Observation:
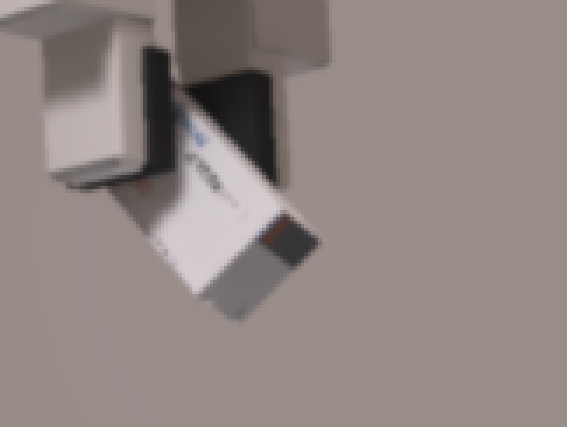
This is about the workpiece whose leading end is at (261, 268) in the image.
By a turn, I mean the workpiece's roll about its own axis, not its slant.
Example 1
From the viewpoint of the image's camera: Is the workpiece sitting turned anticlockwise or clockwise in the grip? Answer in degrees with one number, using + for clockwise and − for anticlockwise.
19.8
